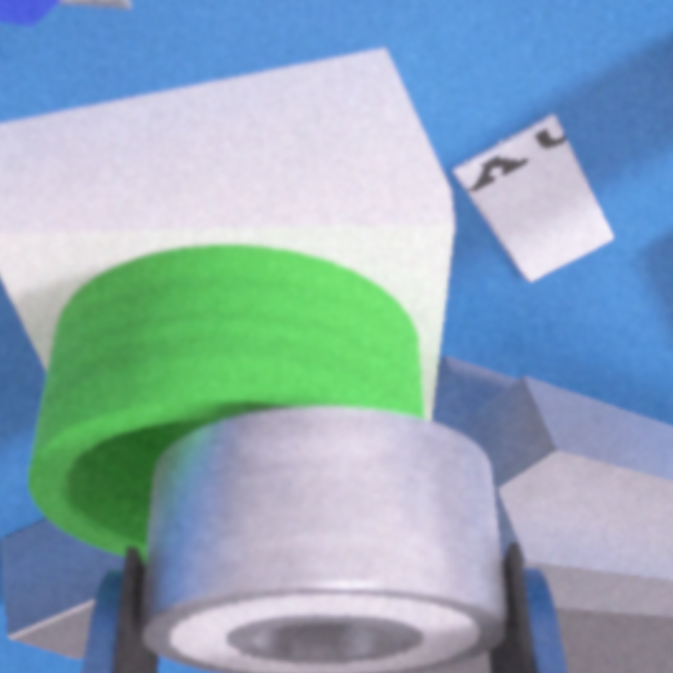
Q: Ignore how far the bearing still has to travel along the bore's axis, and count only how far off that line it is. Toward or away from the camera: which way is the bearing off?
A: Toward the camera
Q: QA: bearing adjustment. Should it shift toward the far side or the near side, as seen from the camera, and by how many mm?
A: Far side, 7 mm
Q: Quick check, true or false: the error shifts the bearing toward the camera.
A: True
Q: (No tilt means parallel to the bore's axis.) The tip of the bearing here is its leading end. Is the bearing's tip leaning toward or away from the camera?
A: It's leaning toward the camera.
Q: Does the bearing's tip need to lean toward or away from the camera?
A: It needs to lean away from the camera.
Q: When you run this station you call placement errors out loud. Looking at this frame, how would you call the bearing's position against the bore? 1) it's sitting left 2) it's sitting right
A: 2
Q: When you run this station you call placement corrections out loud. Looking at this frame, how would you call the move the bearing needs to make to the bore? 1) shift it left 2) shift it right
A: 1
